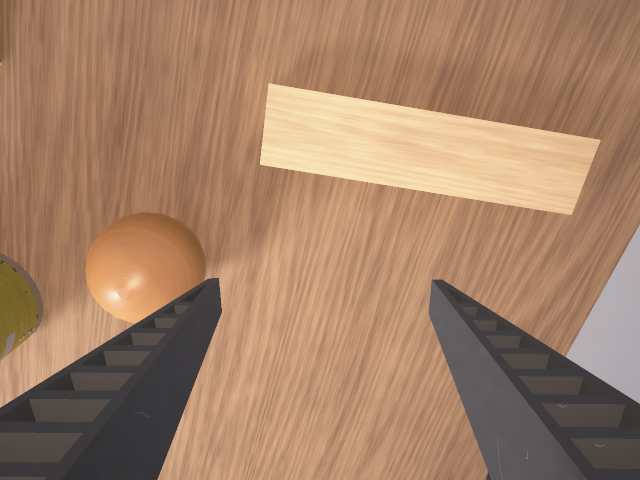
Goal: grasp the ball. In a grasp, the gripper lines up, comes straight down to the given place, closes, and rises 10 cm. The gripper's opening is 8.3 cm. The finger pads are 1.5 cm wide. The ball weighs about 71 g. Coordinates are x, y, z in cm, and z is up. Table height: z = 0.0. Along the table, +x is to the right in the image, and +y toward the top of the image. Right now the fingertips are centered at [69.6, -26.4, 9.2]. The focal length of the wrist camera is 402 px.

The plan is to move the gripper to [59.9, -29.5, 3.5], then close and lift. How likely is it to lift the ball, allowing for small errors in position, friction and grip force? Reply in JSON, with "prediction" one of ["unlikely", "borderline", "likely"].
{"prediction": "likely"}

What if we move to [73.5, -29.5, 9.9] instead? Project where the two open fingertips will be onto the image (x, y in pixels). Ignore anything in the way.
[319, 371] and [526, 373]

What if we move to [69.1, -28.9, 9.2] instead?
[214, 348] and [413, 350]

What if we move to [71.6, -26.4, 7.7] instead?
[274, 279] and [468, 280]

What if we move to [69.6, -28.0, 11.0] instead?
[212, 357] and [438, 359]

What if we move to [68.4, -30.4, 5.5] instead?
[221, 330] and [382, 331]

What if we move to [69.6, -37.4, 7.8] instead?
[244, 470] and [404, 472]

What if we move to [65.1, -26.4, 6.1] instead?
[142, 262] and [318, 262]

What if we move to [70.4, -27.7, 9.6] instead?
[242, 329] and [451, 330]
